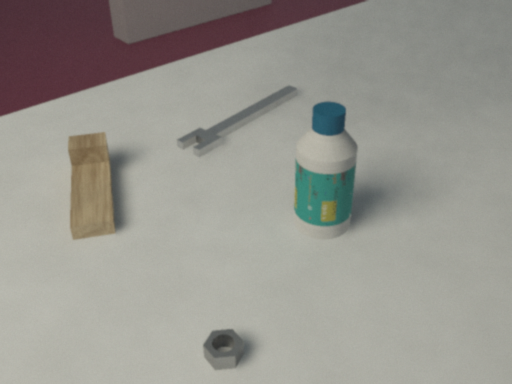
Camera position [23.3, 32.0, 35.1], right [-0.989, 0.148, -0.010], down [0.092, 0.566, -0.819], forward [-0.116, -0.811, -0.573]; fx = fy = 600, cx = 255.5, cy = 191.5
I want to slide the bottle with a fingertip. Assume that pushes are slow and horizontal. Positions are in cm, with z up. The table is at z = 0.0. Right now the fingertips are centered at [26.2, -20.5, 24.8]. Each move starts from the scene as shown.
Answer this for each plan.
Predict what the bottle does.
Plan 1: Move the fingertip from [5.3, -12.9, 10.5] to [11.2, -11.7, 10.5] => It starts to tip over.
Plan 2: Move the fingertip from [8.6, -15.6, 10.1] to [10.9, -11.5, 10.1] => It starts to tip over.
